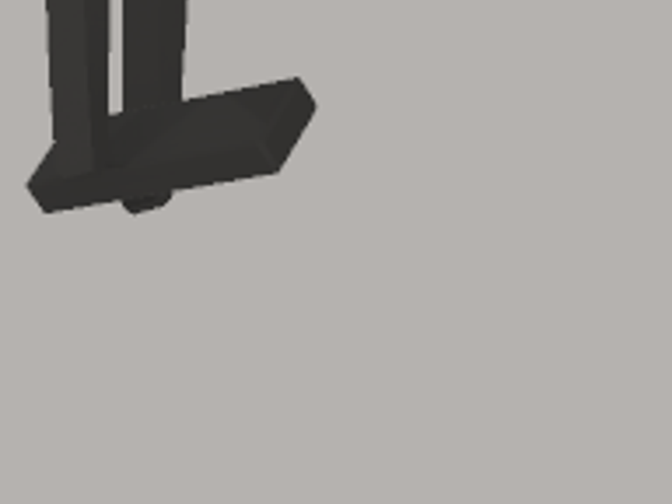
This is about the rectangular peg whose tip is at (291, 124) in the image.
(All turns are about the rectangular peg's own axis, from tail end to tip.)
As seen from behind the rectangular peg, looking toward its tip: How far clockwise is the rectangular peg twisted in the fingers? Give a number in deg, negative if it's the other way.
-31

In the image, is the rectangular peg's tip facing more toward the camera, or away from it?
Toward

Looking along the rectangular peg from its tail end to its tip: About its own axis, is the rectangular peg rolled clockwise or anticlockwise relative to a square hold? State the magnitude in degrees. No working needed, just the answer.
31° anticlockwise

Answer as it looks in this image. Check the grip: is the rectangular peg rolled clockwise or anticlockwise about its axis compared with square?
Clockwise
